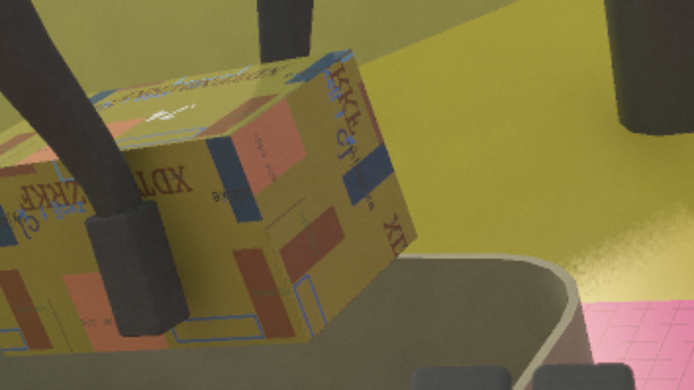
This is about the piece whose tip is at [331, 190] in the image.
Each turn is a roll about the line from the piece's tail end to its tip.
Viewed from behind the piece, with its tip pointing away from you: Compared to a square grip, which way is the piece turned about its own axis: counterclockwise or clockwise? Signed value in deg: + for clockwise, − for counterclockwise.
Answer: 7
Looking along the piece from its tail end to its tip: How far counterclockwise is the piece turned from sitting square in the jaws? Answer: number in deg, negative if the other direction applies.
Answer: -7
